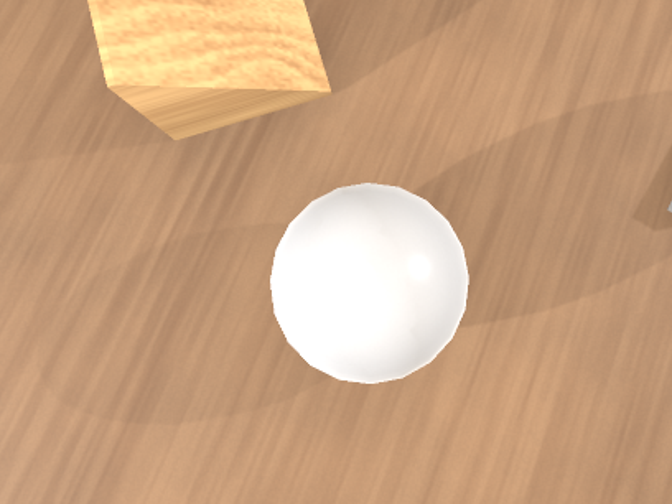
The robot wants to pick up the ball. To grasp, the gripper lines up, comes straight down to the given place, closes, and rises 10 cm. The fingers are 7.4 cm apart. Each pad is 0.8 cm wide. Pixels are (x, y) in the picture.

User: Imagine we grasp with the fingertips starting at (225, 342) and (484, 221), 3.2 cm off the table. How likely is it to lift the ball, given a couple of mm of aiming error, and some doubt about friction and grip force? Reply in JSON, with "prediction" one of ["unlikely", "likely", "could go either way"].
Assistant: {"prediction": "likely"}
